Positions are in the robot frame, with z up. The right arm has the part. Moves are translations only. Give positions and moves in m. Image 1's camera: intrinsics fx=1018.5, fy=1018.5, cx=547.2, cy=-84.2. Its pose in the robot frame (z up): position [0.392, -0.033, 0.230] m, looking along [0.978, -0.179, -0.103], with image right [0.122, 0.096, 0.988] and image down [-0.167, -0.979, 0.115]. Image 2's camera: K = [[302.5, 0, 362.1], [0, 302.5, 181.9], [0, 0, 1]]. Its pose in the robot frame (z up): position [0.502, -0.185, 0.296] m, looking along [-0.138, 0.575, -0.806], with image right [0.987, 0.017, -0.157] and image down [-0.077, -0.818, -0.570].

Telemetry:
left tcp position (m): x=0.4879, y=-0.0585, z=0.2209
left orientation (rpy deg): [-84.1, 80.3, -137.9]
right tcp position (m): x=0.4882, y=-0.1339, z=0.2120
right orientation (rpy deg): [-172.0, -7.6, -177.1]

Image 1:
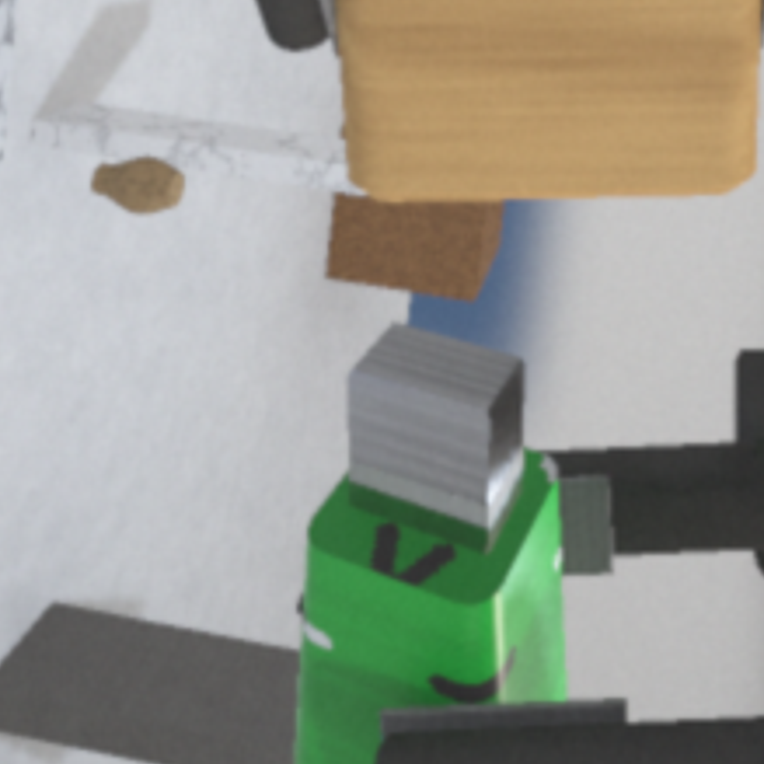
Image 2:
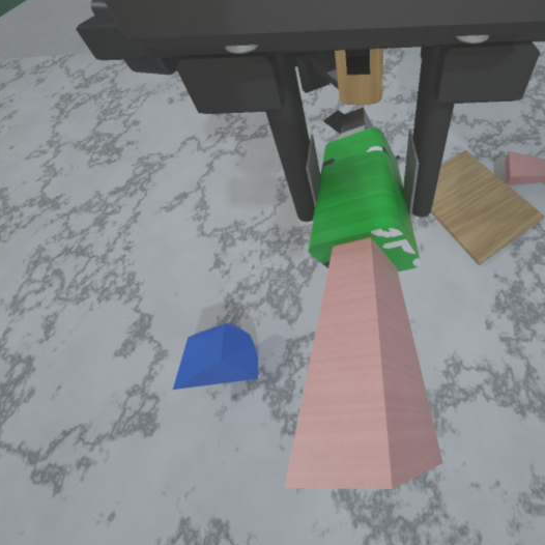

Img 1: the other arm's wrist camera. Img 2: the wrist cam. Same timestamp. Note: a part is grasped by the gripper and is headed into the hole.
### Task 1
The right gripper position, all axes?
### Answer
x=0.4882, y=-0.1339, z=0.2120
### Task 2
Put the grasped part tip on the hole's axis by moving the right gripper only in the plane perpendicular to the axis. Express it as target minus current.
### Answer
x=0.0021, y=0.0019, z=0.0170
